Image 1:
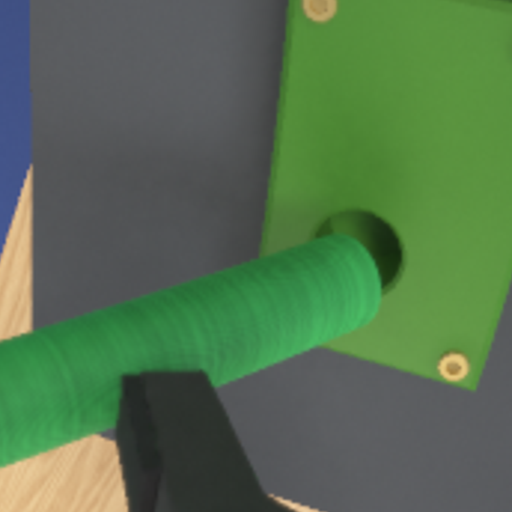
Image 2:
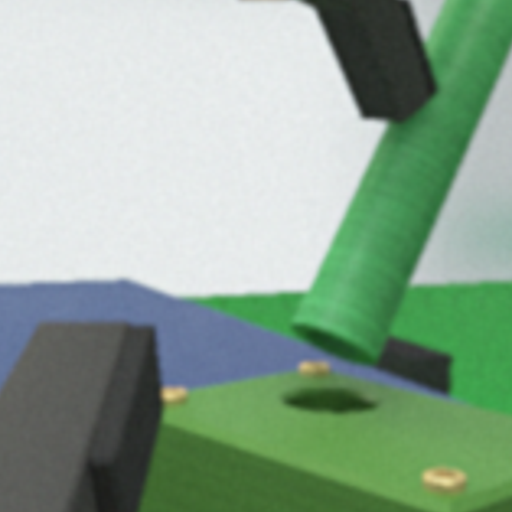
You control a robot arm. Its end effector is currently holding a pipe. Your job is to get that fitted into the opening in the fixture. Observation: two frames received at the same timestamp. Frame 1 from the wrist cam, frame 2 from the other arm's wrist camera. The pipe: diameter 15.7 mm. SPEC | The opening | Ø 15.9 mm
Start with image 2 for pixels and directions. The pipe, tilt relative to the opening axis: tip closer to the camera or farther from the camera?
Closer

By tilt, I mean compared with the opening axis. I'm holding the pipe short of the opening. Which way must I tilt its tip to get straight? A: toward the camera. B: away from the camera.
B
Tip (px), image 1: [346, 280]
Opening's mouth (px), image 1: [356, 255]
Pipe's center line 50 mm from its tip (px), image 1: [79, 377]
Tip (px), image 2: [332, 345]
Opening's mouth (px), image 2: [330, 399]
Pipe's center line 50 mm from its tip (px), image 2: [442, 103]
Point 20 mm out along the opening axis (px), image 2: [336, 282]
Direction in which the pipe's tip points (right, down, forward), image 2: [-0.39, 0.84, -0.38]
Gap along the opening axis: 9.3 mm
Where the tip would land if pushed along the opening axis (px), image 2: [330, 399]
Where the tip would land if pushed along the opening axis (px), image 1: [356, 255]

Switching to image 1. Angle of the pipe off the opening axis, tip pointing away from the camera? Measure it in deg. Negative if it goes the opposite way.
-8

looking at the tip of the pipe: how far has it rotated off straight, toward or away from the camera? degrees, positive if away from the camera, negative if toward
-8°
